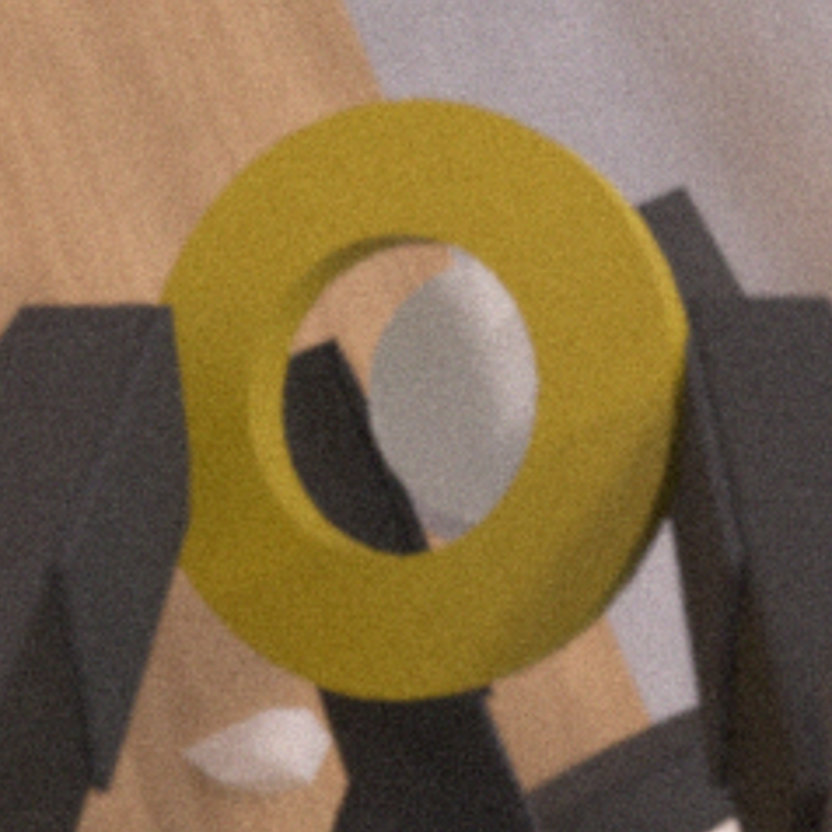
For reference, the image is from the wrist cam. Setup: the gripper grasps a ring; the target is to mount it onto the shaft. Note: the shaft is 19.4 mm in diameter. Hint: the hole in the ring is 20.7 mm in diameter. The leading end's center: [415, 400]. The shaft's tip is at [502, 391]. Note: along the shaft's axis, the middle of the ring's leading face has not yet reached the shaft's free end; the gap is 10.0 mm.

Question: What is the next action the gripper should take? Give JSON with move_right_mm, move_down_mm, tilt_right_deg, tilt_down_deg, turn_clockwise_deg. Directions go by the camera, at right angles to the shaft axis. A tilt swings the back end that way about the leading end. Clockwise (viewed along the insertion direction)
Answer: {"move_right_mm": 5.9, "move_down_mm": -1.4, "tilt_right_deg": 25, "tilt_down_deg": 1, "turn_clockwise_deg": 0}

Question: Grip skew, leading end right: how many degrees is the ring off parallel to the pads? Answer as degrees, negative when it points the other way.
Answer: 24

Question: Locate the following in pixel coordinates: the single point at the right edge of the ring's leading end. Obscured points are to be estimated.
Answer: [694, 389]

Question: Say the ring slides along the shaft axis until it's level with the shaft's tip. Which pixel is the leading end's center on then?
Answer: [420, 411]
